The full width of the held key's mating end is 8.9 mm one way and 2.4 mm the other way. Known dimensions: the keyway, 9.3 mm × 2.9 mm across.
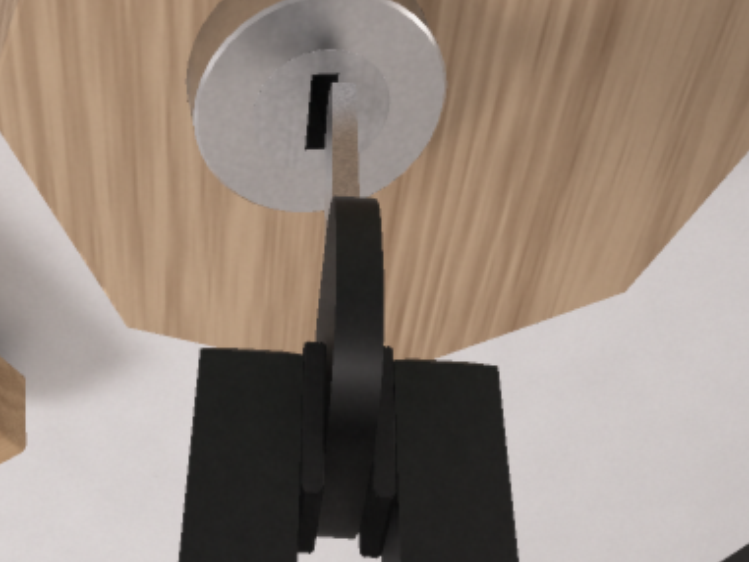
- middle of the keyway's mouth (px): (321, 112)
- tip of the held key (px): (339, 105)
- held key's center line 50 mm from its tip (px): (343, 466)
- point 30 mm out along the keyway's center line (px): (382, 301)
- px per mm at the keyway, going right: 9.5
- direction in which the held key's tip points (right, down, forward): [0.07, -0.73, 0.69]
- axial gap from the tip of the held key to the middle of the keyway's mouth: 1.7 mm
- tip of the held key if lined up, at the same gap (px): (324, 121)
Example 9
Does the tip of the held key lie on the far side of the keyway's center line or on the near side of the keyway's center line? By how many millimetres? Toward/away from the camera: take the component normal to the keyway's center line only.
near side, 1.2 mm
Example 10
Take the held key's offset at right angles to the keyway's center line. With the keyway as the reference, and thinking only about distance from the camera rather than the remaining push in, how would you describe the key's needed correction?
Further from the camera
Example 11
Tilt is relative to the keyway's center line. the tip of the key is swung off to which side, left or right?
right
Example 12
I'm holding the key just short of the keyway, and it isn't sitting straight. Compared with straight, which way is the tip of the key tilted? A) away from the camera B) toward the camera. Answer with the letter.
A
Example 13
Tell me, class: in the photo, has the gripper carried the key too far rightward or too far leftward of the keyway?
It has carried it too far rightward.
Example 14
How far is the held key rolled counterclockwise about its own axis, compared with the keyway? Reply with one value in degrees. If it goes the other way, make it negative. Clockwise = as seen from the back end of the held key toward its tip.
0
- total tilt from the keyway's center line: 11°
